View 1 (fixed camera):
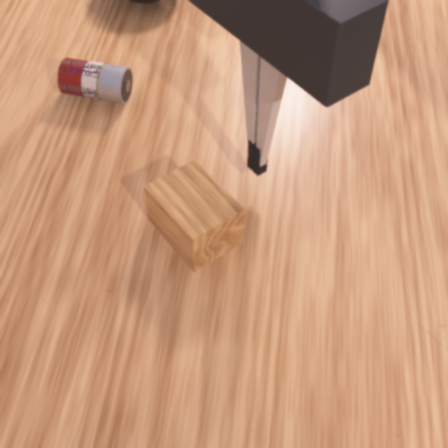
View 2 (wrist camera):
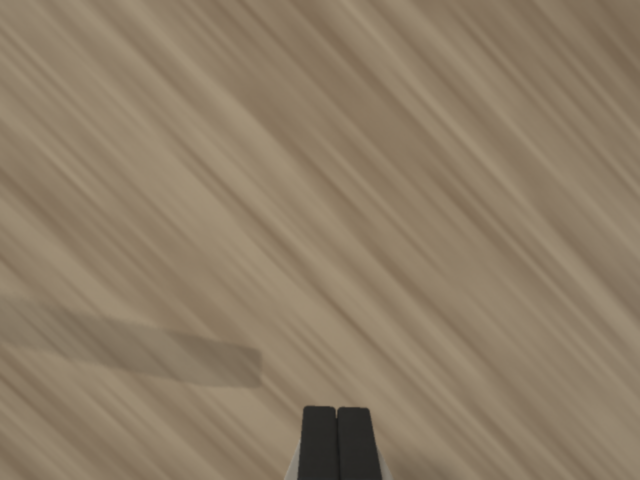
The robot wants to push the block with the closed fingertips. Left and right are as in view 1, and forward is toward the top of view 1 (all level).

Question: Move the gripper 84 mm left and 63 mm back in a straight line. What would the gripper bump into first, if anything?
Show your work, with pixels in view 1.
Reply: Path of the gripper's tip: (256, 168) to (145, 230)
Height above the table: 21 mm to 21 mm
After 40 mm, a finger hits the block at (216, 198).
Answer: The block
